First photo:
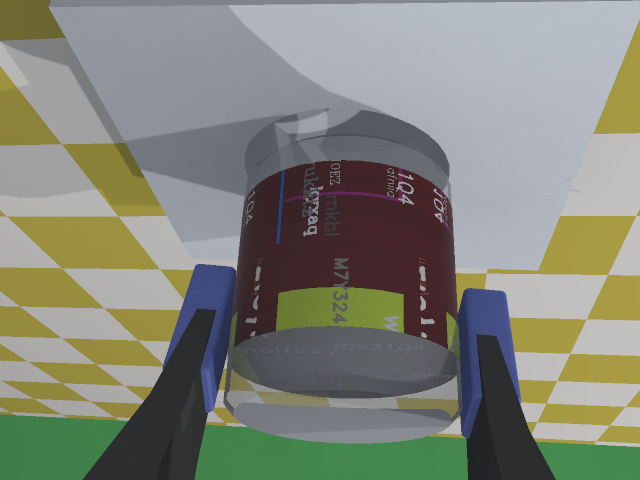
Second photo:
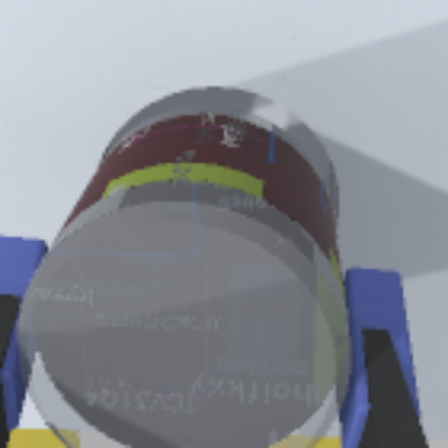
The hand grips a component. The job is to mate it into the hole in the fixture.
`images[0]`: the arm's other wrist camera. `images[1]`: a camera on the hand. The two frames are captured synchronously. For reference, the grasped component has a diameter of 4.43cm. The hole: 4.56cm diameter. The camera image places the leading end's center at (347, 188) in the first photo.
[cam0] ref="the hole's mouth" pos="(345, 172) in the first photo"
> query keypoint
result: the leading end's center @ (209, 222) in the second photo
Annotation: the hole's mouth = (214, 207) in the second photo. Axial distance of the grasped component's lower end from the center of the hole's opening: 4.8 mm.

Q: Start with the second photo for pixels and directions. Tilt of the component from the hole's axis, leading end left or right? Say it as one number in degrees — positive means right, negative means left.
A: 2
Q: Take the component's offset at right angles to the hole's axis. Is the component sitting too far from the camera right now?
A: Yes
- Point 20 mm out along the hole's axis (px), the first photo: (339, 252)
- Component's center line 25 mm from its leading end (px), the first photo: (345, 293)
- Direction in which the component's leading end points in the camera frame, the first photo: [0.04, -0.88, 0.46]
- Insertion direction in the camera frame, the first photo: [0.08, -0.88, 0.46]
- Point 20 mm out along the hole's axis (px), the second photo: (210, 251)
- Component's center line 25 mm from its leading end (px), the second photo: (196, 281)
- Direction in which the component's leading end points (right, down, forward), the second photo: [0.13, -0.35, 0.93]
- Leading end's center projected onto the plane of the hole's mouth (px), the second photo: (210, 212)
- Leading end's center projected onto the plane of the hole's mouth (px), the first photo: (349, 170)
